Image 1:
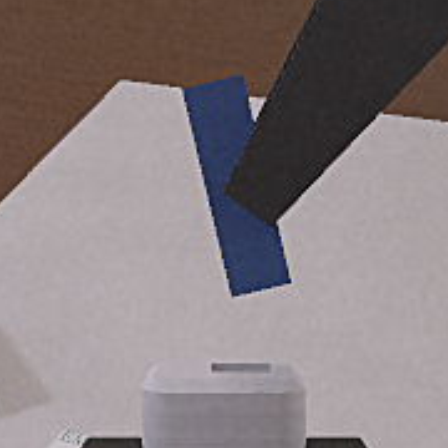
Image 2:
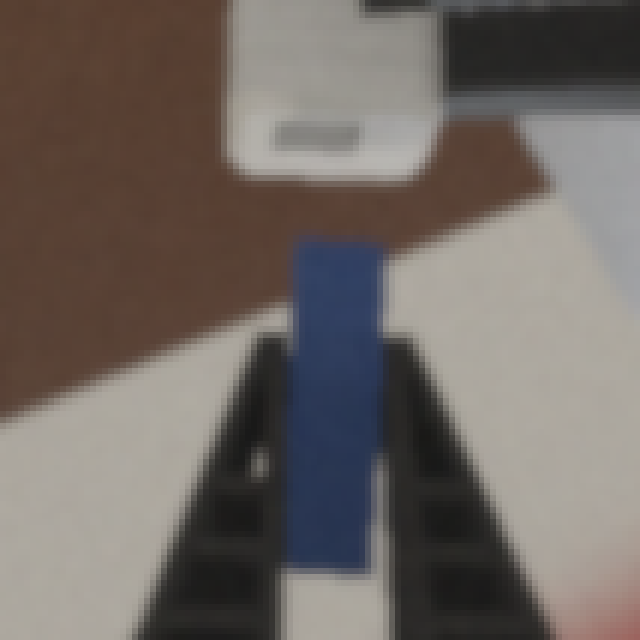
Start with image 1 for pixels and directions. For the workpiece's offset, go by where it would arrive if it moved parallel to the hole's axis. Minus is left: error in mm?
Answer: 3 mm
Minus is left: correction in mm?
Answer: -3 mm
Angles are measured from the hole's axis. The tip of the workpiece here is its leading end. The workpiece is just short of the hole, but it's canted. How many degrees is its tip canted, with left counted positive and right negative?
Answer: -13.5°
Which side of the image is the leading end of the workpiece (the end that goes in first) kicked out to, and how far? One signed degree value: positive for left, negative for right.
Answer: -13.5°
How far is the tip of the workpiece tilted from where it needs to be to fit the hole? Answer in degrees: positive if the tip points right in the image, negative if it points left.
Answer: +13.5°
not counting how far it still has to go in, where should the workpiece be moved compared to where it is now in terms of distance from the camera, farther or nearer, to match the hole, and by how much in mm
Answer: farther, 2 mm
